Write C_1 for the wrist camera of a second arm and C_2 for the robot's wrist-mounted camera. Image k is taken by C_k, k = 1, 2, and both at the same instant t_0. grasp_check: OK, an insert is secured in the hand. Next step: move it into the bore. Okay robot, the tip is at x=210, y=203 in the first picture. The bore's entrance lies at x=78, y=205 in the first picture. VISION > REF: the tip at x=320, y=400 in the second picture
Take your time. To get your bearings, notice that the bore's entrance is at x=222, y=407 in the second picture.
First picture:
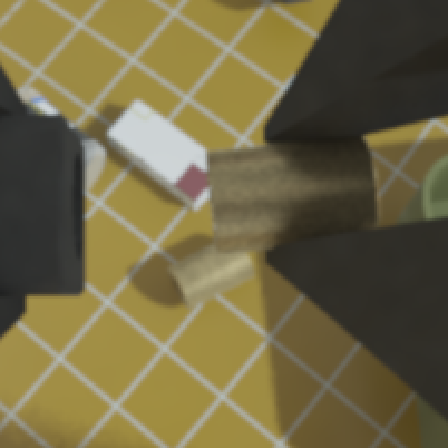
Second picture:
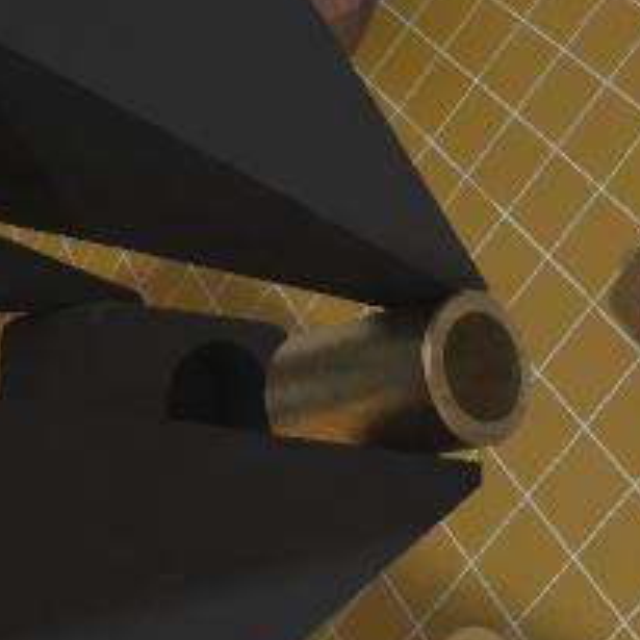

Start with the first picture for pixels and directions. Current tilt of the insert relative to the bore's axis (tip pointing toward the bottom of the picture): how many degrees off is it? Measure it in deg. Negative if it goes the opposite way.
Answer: 6
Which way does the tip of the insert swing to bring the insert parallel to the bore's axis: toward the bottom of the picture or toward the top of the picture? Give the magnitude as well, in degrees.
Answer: Up, 6°
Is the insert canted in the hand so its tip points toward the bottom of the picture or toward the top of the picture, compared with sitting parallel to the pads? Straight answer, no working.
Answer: Down
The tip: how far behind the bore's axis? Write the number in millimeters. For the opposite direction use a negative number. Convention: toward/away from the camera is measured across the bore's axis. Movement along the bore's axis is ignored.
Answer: -2.2
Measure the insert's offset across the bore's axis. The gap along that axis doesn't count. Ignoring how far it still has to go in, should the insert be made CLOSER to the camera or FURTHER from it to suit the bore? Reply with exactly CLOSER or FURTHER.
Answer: FURTHER
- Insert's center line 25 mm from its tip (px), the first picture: x=344, y=188
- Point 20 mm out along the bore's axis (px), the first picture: x=185, y=205
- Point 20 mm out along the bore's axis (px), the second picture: x=309, y=404
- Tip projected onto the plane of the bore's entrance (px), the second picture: x=210, y=405
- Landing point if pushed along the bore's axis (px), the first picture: x=77, y=203
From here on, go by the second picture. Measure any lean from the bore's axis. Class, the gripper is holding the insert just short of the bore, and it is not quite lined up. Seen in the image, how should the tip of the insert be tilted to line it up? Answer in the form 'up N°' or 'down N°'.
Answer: up 6°
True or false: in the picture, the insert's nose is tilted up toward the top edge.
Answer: False
